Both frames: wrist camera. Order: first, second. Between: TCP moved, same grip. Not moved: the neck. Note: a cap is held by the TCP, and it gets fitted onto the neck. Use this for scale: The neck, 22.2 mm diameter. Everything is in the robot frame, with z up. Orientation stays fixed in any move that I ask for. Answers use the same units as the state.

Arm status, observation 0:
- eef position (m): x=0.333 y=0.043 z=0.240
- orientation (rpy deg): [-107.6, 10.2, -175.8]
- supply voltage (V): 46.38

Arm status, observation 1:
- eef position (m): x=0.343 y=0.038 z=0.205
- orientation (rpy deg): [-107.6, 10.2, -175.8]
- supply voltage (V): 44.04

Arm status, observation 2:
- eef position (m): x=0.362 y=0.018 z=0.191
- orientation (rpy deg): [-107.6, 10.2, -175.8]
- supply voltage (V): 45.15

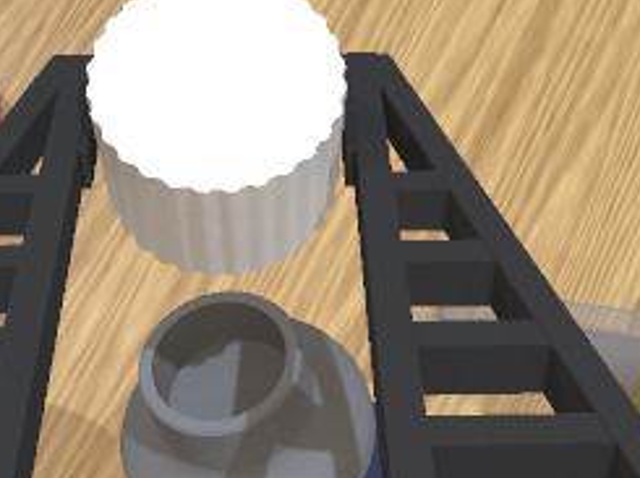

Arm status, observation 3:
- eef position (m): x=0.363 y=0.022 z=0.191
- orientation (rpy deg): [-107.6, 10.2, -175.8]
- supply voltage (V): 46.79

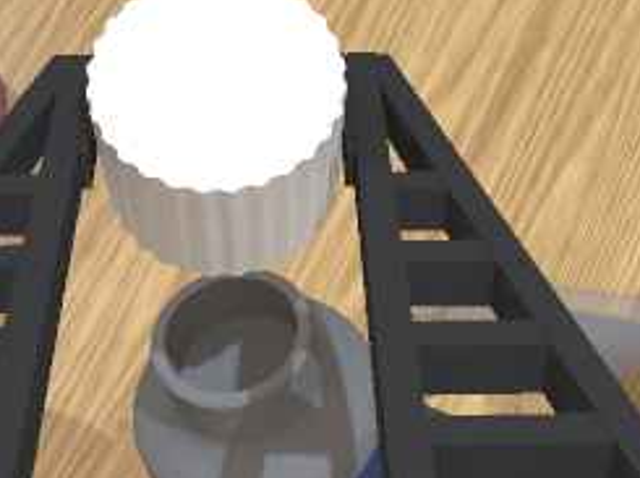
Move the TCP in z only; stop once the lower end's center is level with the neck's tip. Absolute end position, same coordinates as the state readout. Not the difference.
x=0.363 y=0.022 z=0.161

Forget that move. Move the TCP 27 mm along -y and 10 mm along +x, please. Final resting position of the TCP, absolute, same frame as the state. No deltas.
x=0.373 y=-0.005 z=0.191
